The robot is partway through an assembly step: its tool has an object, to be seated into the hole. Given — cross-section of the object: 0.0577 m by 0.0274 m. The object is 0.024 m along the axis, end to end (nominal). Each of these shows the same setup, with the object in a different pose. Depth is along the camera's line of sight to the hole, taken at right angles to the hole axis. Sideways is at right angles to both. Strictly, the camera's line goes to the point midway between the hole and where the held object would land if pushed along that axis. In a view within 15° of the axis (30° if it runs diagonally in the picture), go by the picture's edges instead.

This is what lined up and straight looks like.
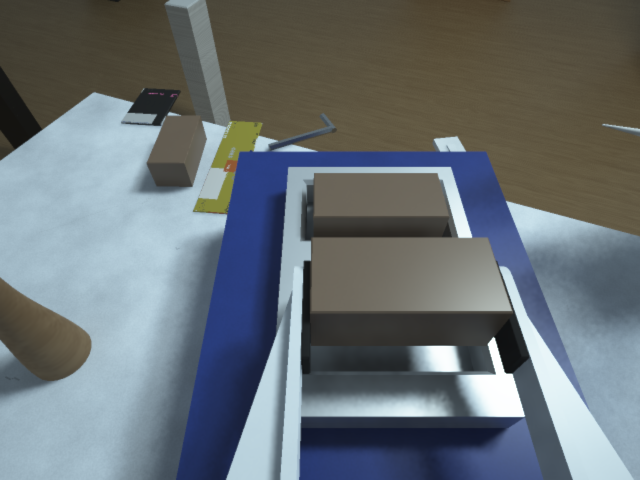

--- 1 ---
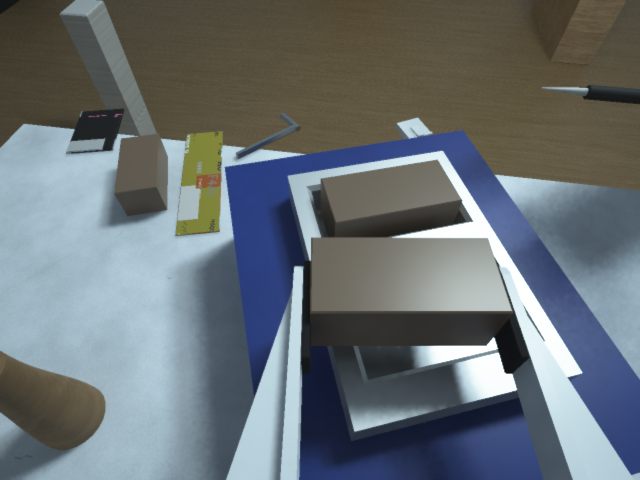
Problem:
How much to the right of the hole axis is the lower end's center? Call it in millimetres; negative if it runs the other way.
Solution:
-14.3
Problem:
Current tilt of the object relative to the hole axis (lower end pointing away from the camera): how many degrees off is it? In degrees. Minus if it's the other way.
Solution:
-1

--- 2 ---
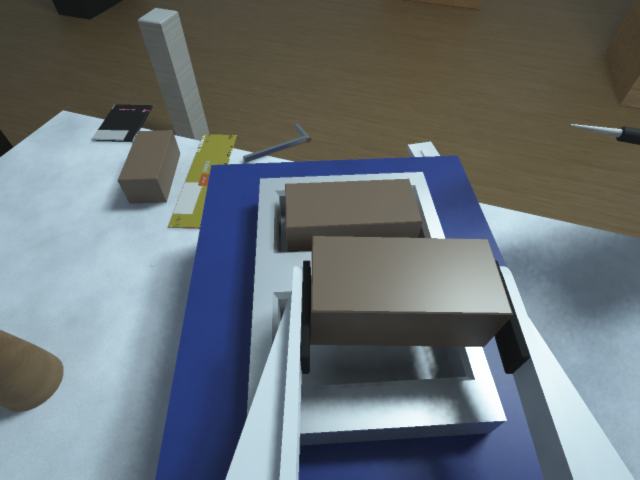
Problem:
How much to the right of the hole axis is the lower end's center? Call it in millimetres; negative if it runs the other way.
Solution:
7.1
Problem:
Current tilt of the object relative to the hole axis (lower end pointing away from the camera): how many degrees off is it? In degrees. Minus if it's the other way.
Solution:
1

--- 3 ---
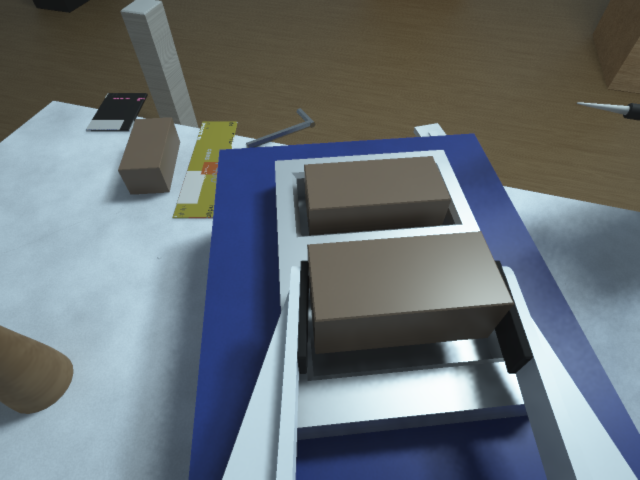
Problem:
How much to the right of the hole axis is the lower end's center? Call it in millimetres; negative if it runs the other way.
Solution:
-3.4
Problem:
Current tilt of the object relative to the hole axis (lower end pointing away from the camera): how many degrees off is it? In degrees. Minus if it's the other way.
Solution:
0

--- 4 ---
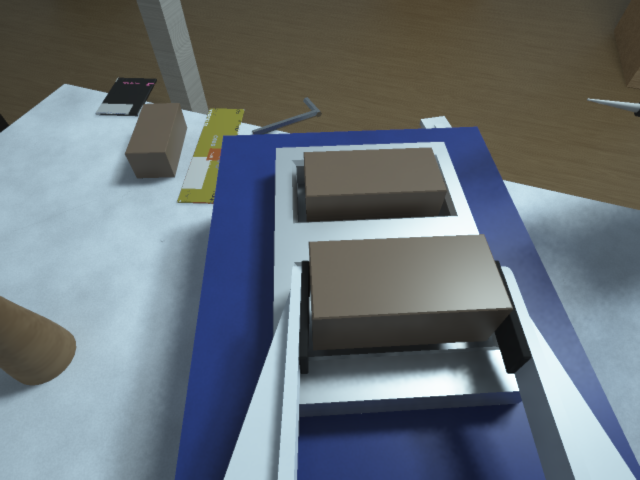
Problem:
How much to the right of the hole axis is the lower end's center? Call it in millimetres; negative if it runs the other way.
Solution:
1.1
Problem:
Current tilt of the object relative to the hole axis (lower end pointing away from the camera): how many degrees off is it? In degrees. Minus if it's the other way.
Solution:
0

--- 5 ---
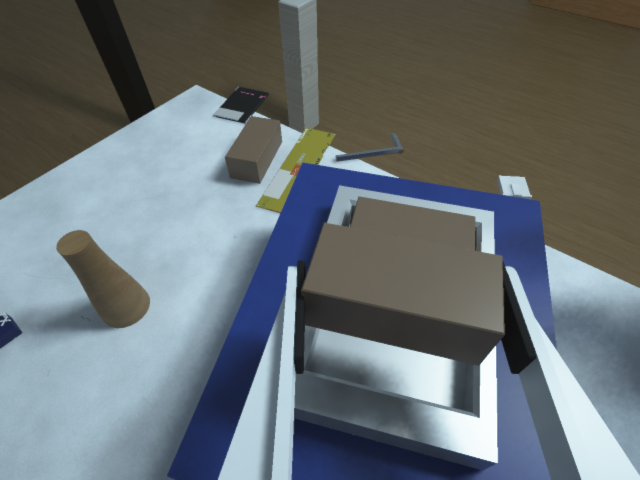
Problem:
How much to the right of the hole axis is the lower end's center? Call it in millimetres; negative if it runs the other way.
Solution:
-3.3
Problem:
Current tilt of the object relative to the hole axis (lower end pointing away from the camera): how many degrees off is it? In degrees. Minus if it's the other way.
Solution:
0

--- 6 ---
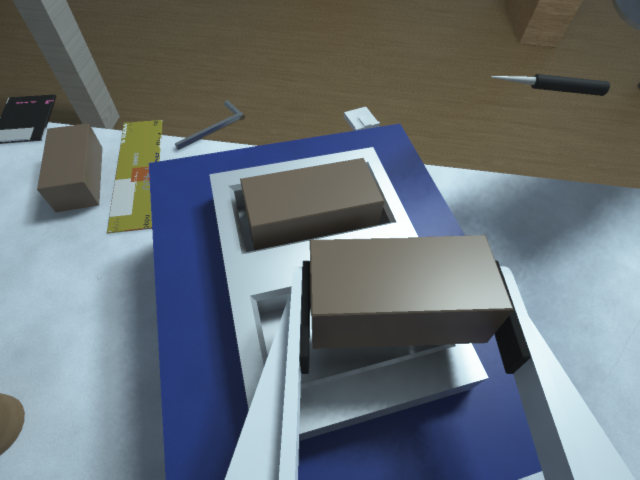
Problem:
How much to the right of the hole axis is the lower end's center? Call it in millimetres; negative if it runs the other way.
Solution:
13.2
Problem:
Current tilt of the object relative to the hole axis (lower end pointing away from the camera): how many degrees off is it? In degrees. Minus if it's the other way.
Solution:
-3

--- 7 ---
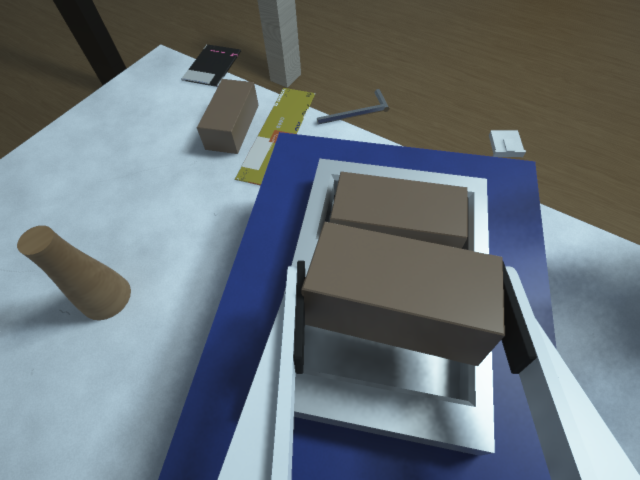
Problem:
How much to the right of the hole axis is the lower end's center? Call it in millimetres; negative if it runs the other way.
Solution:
0.6
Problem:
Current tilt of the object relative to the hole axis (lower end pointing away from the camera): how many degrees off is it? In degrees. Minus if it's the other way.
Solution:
-7
